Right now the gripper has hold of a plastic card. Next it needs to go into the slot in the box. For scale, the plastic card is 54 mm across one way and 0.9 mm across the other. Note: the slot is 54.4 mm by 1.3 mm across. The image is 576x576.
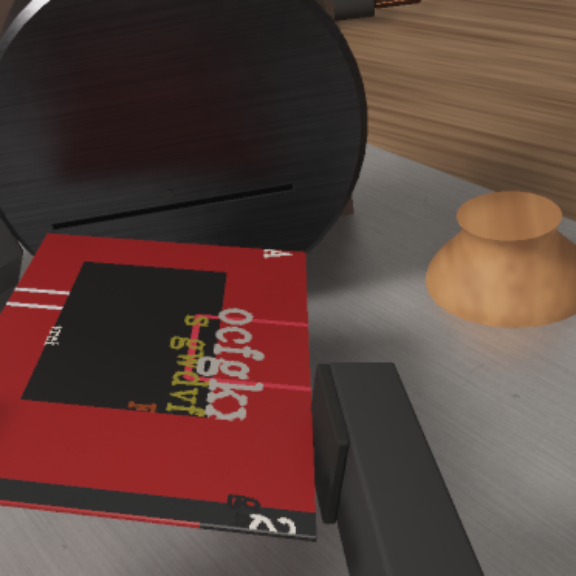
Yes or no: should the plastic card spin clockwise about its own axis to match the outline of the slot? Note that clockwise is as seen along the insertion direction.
No

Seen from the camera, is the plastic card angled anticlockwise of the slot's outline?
No

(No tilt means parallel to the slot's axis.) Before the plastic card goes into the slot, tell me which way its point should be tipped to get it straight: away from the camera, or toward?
Toward

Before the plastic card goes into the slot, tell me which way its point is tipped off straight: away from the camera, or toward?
Away

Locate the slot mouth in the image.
[171, 207]

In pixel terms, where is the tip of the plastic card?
[174, 244]

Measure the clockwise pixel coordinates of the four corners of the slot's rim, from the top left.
[56, 224], [288, 185], [288, 190], [58, 229]

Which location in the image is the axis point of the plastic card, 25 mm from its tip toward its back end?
[159, 298]

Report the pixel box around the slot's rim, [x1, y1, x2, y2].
[56, 185, 288, 229]

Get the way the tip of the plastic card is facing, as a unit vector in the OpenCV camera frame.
[0.16, -0.36, 0.92]

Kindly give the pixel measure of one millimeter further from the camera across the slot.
3.9

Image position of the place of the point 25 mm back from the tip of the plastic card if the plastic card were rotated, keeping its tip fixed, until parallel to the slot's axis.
[178, 311]
